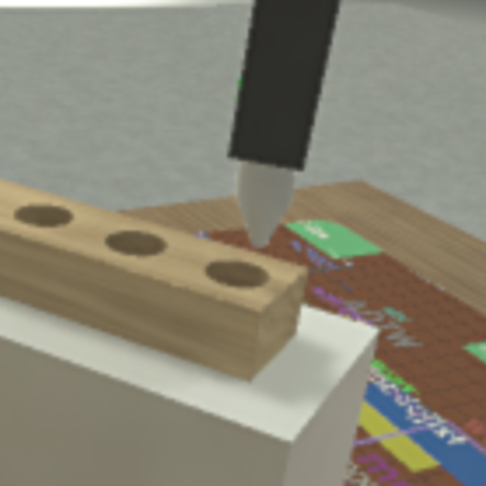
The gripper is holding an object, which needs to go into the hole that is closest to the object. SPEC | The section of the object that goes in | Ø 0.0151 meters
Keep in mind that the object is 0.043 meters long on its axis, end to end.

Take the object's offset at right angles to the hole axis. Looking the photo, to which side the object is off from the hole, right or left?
Right
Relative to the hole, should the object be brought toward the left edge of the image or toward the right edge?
It should be brought toward the left edge.
